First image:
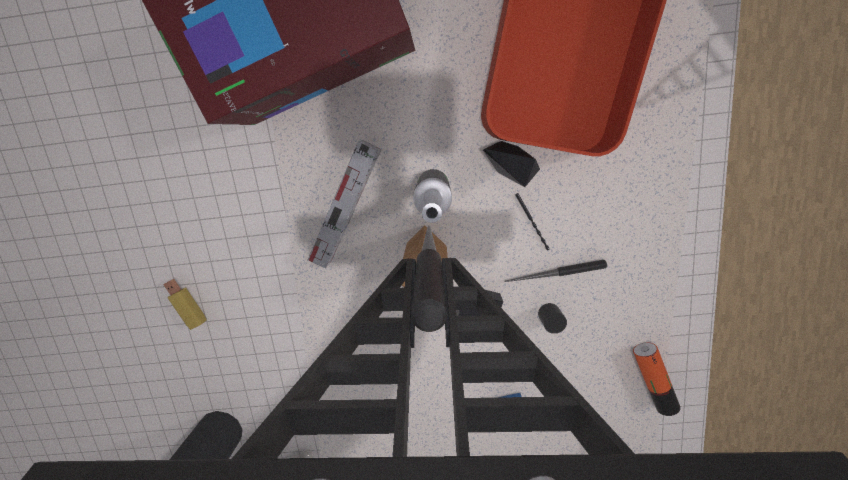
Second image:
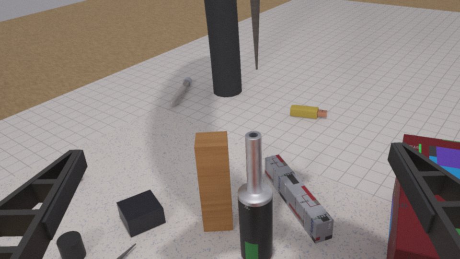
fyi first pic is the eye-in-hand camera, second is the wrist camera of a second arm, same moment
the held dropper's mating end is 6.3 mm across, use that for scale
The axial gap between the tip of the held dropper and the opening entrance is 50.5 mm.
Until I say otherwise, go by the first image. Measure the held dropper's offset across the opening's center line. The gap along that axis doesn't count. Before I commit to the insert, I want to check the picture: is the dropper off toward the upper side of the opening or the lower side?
It's off toward the upper side in the picture.
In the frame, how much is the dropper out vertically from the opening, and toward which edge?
3.9 mm, toward the top edge
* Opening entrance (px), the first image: (431,212)
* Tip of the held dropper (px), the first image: (428,227)
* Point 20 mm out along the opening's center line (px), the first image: (431,220)
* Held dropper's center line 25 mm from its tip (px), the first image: (428,241)
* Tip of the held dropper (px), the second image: (256,69)
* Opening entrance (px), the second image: (253,135)
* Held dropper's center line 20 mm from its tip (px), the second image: (255,39)
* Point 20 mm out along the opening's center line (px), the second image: (252,110)
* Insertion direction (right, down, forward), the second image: [0.05, 0.86, 0.50]
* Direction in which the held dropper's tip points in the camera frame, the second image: [0.06, 0.85, 0.52]
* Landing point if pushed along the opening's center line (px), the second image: (258,136)
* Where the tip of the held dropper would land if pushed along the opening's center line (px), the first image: (430,206)
